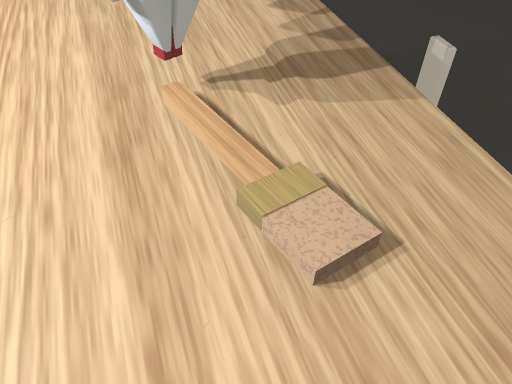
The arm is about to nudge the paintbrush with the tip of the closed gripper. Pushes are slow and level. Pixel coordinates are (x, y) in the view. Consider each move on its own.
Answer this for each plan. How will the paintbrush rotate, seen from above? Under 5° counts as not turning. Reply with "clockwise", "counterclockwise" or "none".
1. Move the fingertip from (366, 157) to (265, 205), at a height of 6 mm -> clockwise
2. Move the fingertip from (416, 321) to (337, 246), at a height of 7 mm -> none
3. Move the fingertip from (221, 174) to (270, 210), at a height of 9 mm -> counterclockwise
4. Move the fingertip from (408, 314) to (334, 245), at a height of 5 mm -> none
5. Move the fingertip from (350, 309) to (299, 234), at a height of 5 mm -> none
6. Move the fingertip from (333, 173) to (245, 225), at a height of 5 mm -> clockwise
